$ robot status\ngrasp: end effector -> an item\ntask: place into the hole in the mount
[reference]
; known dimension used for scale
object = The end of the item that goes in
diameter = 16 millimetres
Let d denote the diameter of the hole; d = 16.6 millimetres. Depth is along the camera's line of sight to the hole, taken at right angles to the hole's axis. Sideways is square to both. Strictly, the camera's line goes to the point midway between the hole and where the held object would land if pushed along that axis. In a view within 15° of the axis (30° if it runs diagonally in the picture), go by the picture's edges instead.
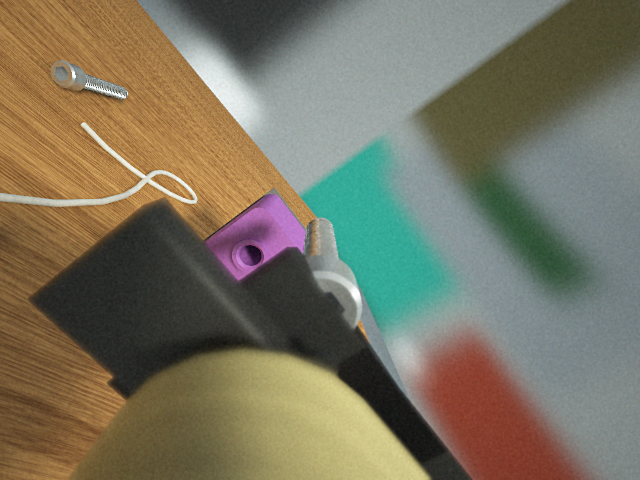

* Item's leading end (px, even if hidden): (319, 230)
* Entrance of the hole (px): (250, 256)
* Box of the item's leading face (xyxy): [307, 218, 332, 242]
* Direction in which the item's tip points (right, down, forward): [0.00, -0.29, 0.96]
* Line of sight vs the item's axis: 16°
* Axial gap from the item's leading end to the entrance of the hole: 4.6 cm
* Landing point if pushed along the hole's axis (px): (319, 212)
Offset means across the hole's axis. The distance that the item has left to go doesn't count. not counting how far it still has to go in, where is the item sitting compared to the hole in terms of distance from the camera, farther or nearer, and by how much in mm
nearer, 50 mm
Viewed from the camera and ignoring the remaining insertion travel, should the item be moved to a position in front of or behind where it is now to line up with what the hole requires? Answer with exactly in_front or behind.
behind
